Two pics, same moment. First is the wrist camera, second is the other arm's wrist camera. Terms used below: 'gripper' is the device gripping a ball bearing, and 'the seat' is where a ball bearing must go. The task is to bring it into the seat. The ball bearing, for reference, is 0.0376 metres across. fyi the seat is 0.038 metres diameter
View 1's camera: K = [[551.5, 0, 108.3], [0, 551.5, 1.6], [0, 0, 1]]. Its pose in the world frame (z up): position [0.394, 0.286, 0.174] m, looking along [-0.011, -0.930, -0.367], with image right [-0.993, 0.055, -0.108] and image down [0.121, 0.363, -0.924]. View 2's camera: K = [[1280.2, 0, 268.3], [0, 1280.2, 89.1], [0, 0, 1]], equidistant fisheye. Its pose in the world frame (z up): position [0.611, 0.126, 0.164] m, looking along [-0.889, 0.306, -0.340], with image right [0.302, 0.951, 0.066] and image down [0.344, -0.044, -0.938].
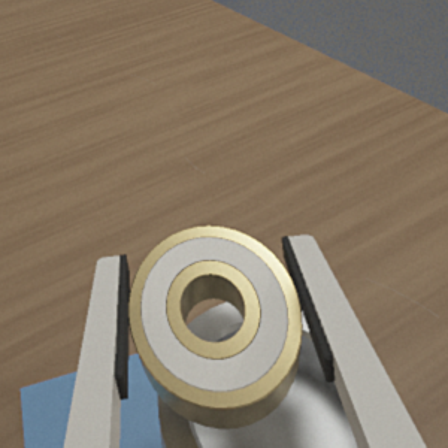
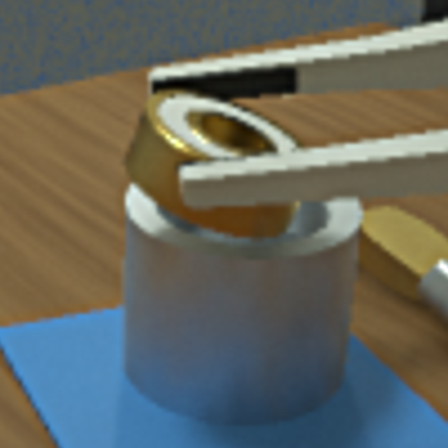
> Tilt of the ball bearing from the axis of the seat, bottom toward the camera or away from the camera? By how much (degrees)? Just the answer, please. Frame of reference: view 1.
17.8° away

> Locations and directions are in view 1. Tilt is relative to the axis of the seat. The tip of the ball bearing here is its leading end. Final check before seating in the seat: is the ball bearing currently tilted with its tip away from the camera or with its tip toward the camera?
It is tilted with its tip 17.8° away from the camera.

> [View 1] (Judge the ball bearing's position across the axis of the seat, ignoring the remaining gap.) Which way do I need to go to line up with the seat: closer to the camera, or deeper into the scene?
Closer to the camera.

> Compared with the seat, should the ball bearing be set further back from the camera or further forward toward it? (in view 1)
Further forward

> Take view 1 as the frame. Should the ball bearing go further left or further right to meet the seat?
right

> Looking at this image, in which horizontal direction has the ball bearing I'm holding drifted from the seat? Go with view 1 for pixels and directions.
To the left.

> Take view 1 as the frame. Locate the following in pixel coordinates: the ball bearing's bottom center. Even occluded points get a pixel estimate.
[215, 330]

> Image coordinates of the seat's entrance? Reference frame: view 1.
[276, 401]

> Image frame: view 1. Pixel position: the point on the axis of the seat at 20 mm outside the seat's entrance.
[276, 338]

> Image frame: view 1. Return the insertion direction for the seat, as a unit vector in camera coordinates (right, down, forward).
[0.11, 0.92, 0.37]

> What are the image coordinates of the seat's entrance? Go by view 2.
[244, 204]

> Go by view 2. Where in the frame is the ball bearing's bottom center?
[208, 189]

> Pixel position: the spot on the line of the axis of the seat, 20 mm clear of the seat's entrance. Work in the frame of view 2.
[249, 120]

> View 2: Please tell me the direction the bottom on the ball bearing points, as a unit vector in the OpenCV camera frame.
[-0.37, 0.88, 0.31]

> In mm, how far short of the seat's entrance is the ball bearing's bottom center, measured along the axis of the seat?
9.1 mm

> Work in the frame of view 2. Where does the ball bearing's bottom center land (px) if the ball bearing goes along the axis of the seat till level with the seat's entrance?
[206, 228]

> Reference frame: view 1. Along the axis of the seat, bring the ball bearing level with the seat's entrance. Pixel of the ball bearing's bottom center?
[217, 357]
